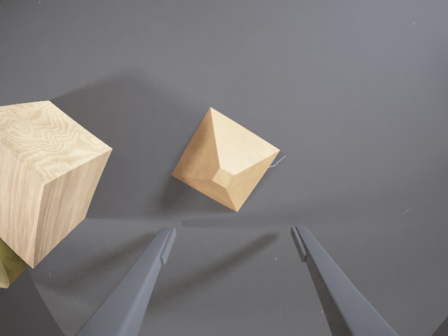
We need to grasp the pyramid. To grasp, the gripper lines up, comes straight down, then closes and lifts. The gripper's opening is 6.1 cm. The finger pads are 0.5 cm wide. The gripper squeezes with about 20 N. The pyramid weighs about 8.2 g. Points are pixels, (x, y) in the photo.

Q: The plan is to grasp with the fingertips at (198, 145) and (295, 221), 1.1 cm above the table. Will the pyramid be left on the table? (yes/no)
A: yes
